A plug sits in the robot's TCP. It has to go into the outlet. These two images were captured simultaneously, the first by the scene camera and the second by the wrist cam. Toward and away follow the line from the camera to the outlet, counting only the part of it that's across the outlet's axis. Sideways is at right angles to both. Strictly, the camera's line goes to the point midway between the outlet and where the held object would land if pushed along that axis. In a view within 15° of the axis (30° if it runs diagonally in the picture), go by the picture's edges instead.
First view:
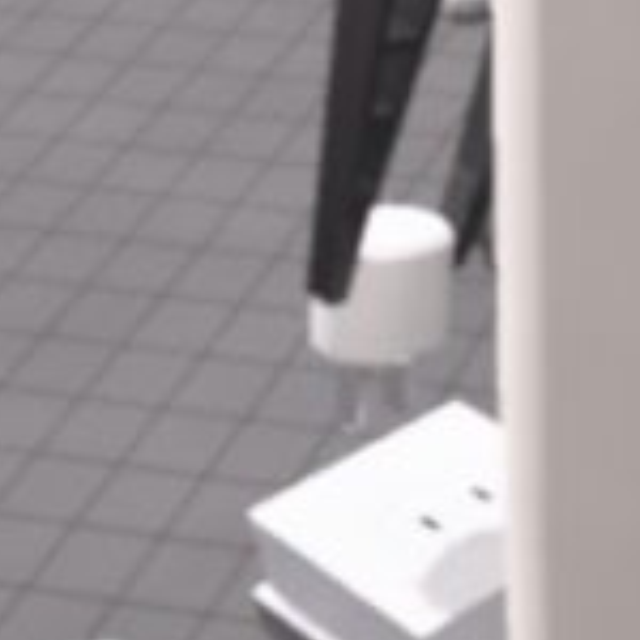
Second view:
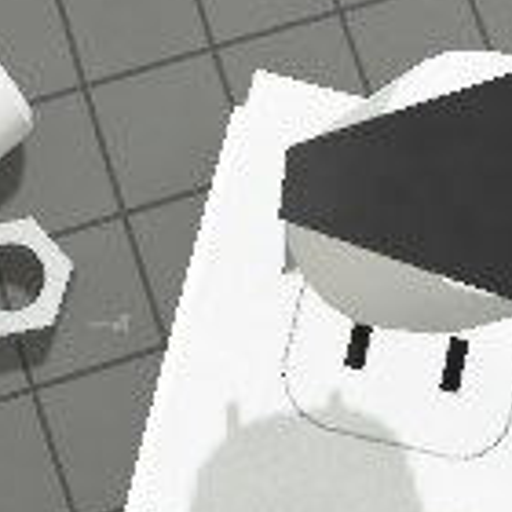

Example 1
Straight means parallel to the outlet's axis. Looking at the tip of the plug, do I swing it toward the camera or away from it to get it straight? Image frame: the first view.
Away
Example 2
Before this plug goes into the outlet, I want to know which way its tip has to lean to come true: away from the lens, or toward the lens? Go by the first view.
Away from the lens
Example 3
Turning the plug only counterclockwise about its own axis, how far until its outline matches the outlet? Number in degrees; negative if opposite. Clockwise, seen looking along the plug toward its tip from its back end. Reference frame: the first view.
-13
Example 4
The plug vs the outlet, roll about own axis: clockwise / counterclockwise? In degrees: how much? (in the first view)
13° counterclockwise
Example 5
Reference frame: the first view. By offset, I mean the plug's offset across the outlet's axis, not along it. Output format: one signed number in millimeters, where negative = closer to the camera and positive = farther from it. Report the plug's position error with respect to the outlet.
-4.3
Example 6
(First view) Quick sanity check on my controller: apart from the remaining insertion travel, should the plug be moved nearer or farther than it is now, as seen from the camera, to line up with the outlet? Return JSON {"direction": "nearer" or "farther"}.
{"direction": "farther"}
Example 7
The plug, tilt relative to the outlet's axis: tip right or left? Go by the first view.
left
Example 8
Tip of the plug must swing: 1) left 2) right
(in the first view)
2
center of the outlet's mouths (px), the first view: (455, 508)
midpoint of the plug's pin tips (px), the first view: (371, 418)
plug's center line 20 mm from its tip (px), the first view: (379, 322)
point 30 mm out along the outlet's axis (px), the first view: (429, 383)
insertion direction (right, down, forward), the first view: [0.10, 0.89, 0.44]
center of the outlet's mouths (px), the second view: (407, 353)
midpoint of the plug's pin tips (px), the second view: (341, 254)
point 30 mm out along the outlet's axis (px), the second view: (454, 293)
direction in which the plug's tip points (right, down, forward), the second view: [-0.47, 0.25, 0.85]
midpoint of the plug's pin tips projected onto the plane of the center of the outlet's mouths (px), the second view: (314, 315)
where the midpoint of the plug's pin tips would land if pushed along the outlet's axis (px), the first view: (397, 534)
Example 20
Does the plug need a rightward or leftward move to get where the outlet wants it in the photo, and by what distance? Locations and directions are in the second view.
Rightward, 12.8 mm
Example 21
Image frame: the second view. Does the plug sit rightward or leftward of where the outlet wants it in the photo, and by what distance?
Leftward, 12.8 mm
